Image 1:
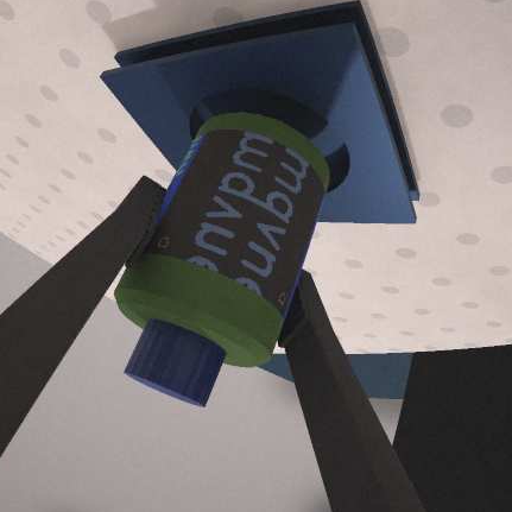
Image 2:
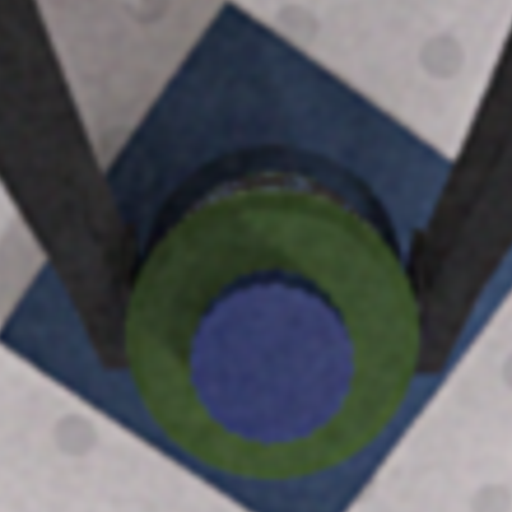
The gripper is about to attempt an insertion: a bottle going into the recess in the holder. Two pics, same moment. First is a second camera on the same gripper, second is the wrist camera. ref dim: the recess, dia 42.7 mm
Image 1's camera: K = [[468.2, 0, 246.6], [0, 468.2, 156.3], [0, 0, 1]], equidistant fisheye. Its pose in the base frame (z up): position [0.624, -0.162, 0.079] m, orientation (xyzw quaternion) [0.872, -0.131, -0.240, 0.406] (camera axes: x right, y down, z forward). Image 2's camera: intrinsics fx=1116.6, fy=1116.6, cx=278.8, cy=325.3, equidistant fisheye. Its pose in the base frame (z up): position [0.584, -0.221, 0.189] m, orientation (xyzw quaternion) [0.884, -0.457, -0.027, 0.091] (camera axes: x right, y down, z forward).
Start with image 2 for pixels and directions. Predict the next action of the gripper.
It's lined up and straight, so slide it straight in.
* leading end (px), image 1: (264, 156)
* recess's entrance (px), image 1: (267, 150)
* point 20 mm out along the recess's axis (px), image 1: (242, 216)
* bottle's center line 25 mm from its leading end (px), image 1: (228, 240)
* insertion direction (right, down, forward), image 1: [0.31, -0.77, 0.56]
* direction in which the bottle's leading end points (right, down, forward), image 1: [0.34, -0.75, 0.56]
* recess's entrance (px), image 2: (273, 276)
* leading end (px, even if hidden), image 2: (273, 281)
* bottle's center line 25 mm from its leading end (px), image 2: (272, 307)
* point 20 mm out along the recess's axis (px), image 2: (277, 296)
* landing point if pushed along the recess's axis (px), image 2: (272, 279)
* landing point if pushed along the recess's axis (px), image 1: (266, 150)
